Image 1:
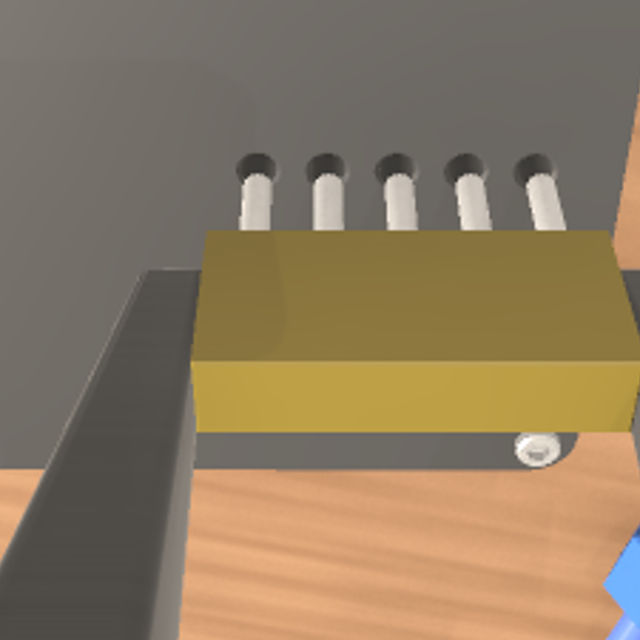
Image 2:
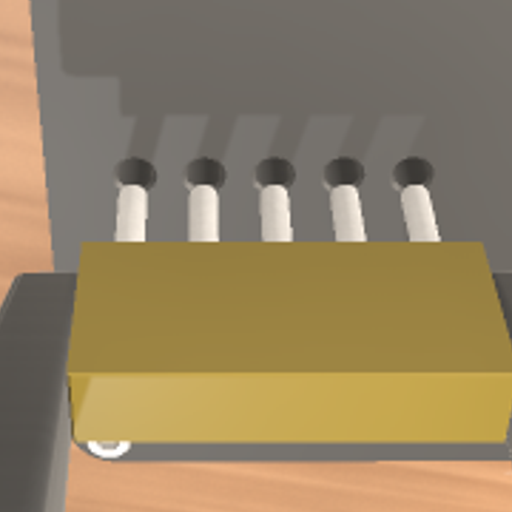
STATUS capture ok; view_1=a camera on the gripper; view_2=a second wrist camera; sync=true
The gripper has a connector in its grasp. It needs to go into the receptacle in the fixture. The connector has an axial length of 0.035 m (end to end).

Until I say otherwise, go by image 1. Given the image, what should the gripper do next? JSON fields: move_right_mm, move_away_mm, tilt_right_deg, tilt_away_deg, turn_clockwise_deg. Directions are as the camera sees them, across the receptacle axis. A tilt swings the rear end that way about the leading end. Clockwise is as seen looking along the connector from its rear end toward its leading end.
{"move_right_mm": -0.1, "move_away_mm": 0.4, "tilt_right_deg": 0, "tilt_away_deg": 0, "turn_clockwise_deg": 0}
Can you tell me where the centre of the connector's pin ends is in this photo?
(399, 185)
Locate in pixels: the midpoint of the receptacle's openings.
(397, 171)
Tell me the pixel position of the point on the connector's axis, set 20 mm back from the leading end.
(408, 296)
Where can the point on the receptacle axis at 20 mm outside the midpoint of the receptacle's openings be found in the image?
(404, 277)
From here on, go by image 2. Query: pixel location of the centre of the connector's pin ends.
(273, 196)
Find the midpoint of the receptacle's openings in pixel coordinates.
(273, 175)
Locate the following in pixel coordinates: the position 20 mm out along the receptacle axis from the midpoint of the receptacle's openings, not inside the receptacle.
(282, 282)
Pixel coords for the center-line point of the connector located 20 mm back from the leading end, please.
(282, 307)
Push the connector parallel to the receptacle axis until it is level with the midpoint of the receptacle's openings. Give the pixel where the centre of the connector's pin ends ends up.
(272, 178)
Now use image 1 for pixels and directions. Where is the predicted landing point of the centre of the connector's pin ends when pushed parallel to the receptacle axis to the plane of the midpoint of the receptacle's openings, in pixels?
(398, 168)
